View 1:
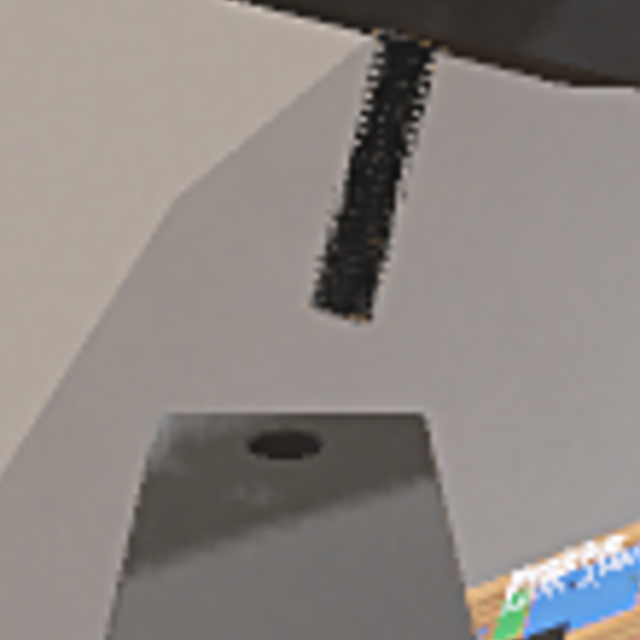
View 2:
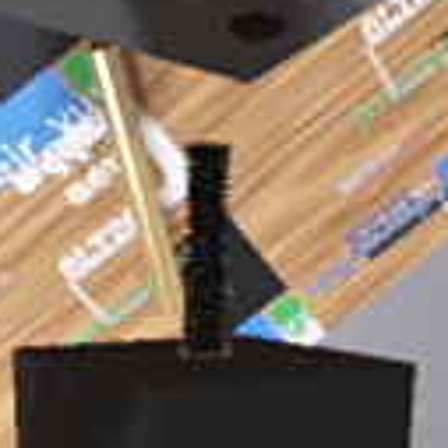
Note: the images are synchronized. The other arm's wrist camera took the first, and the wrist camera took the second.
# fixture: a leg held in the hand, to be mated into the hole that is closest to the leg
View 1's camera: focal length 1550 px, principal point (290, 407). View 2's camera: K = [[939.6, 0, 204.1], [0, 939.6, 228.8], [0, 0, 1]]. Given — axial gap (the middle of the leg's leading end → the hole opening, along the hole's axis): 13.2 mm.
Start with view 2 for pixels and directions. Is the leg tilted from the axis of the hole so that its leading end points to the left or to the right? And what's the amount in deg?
1° right

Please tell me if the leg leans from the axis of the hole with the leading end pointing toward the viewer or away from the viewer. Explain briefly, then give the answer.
If it were straight, the leg would be seen about 68° from end-on
It's seen about 85° from end-on
Its tail end leans 85 - 68 = 17° away from the viewer, so its leading end points toward the viewer
Answer: Toward

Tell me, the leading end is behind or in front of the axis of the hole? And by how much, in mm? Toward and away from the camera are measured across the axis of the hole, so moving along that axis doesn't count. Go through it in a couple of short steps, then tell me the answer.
View 2: leading end at (207, 144), hole at (257, 28)
View 1: leading end at (339, 314), hole at (286, 443)
Let g be the gap along the axis, d the offset away from view 2's camera, and s the offset to the right in view 2
s ≈ -5.6 mm
In view 2 it looks 12.3 mm out along the axis: 0.88 g + 0.48 d + 0.01 s = 12.3
In view 1 it looks 4.5 mm across the axis (right is positive): 0.83 d - 0.56 s = 4.5
Solving: g = 13.1 mm, d = 1.6 mm
Answer: 1.6 mm behind
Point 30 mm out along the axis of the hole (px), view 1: (285, 105)
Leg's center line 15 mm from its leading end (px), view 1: (384, 138)
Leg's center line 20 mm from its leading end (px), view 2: (205, 325)
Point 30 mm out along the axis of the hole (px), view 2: (260, 289)
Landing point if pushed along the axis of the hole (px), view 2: (208, 36)
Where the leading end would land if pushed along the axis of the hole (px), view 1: (337, 459)

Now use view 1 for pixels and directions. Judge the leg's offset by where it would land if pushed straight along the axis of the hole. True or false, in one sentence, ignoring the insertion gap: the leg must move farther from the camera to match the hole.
True, it must move farther from the camera.

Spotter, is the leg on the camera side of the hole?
Yes
